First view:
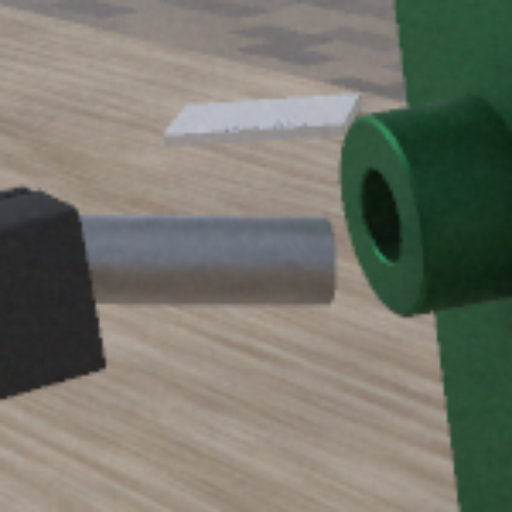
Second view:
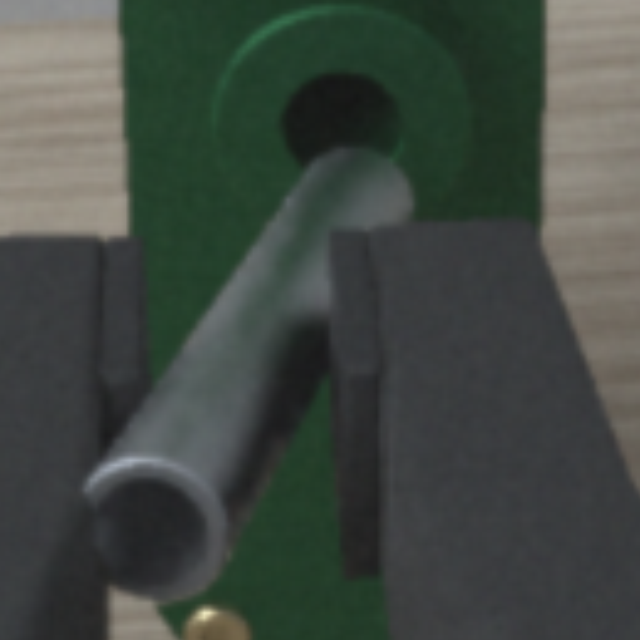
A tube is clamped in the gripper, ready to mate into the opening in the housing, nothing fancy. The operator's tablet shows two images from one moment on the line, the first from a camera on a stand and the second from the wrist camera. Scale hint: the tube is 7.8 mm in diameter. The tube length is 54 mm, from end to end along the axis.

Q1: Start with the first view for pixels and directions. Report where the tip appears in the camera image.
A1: [326, 261]

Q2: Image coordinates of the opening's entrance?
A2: [380, 216]

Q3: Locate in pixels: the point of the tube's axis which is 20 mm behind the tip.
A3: [101, 259]

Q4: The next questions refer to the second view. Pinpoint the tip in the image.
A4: [355, 202]

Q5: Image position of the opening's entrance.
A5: [342, 128]

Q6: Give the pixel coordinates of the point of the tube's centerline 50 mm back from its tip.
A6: [172, 497]

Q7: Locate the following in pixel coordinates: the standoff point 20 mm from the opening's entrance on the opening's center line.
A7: [340, 262]

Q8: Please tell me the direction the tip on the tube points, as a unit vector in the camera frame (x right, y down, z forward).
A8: [0.20, -0.23, 0.95]

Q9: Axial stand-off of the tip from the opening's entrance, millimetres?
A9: 6 mm

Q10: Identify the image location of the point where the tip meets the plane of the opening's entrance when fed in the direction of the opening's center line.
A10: [355, 165]

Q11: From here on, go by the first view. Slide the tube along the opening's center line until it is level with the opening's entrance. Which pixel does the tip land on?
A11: [388, 249]

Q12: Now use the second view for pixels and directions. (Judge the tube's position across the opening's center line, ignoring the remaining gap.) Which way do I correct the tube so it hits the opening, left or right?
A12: left

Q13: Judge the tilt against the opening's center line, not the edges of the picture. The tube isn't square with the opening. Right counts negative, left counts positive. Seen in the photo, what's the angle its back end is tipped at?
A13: 10°

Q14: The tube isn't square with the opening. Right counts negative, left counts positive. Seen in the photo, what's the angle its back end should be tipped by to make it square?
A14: -10°

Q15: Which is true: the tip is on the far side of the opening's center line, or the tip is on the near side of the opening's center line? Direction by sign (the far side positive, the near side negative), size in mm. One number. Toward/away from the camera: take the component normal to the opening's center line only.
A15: +3

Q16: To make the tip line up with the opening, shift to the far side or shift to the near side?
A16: near side

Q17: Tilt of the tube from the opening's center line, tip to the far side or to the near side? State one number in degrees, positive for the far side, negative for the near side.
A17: +9

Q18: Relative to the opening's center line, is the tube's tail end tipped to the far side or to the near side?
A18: near side

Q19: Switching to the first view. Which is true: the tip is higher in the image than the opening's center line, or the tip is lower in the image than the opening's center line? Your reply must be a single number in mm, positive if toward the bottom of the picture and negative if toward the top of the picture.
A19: +3

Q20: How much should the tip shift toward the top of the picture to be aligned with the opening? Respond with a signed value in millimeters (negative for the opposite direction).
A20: +3

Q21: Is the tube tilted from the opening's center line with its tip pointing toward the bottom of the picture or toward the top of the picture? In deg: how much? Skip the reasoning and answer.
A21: down, 11°
